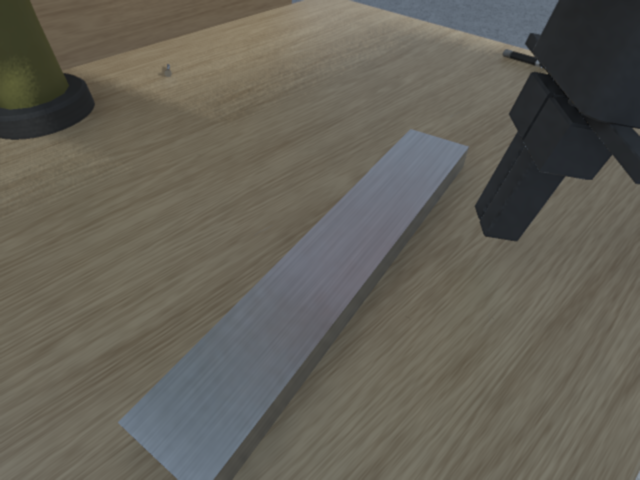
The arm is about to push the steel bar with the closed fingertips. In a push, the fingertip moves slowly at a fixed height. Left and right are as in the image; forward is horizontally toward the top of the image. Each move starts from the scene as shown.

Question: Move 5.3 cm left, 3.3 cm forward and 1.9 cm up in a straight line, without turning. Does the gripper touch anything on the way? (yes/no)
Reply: no

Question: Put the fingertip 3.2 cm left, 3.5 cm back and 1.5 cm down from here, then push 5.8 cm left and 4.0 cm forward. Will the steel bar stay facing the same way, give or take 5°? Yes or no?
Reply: No

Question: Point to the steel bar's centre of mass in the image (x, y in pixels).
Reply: (344, 255)

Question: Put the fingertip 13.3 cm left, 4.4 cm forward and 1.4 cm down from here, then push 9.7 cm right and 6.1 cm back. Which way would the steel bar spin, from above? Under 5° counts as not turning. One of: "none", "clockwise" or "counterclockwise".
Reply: clockwise

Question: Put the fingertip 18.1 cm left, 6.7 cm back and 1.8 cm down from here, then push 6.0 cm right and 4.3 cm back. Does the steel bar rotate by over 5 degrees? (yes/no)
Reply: yes

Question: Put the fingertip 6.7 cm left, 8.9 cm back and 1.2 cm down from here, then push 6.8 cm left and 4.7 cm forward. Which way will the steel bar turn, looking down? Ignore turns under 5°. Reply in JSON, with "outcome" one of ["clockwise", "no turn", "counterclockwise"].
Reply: {"outcome": "clockwise"}
